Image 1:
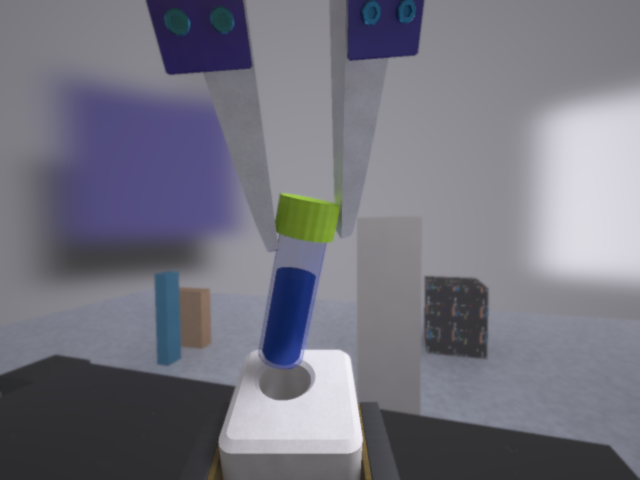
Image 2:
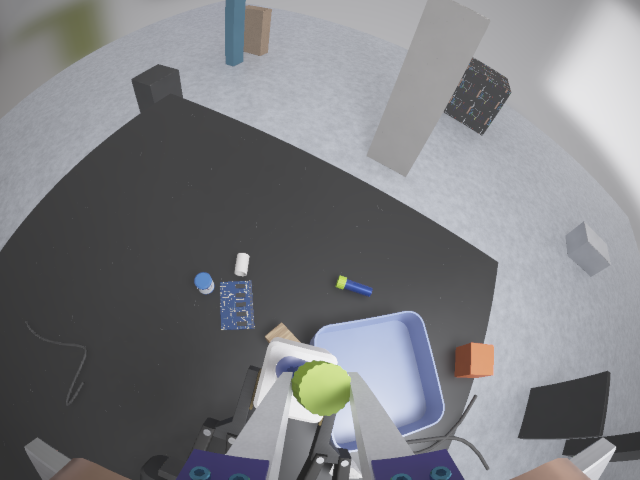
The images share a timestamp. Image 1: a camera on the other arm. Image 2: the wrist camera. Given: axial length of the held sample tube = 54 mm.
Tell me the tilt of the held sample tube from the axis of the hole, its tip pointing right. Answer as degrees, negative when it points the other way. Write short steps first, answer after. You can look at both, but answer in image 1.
Tip at (280, 357)
50 mm back along its center line: (308, 210)
If it were straight, that would be at (274, 210)
The difference has a component of 34.5 px right
At about 3.37 px/mm, that's 34.5 / 3.37 = 10.2 mm
Its rear end leans asin(10.2 / 50) = 12° that way, so its tip points left
Answer: -12

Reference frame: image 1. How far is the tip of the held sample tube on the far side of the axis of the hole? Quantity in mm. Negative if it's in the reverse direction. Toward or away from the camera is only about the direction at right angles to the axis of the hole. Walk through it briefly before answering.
Image 1: tip at (280, 357), hole at (285, 376)
Image 2: tip at (289, 370), hole at (291, 375)
Let g be the gap along the axis, d the offset away from image 1's camera, and s the offset to the right in image 1
s ≈ -1.3 mm
In image 1 it looks 6.1 mm out along the axis: 0.76 g + 0.65 d + 0.01 s = 6.1
In image 2 it looks -3.1 mm out along the axis: 0.22 g - 0.96 d + 0.18 s = -3.1
Solving: g = 4.6 mm, d = 4.0 mm
Answer: 4.0

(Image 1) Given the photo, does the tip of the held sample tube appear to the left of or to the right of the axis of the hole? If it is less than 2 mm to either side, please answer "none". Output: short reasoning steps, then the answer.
Tip at (280, 357), hole at (285, 376)
Gap along the axis ≈ 4.6 mm
Pushed straight in, it lands at (280, 368)
Its miss has a component of 4.0 px left
Scale that way ≈ 3.02 px/mm
Offset = 4.0 / 3.02 = 1.3 mm
Answer: none
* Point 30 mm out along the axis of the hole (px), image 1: (282, 294)
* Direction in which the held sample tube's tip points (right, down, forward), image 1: [-0.19, 0.96, 0.18]
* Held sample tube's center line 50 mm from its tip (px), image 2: (322, 388)
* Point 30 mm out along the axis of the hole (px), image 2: (292, 390)
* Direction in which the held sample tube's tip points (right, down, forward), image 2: [-0.33, 0.32, 0.89]
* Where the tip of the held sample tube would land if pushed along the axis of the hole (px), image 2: (289, 368)

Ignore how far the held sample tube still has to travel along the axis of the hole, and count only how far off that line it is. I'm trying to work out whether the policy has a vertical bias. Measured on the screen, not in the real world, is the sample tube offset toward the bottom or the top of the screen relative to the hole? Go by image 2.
Top

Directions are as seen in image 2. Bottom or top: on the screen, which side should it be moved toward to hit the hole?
bottom
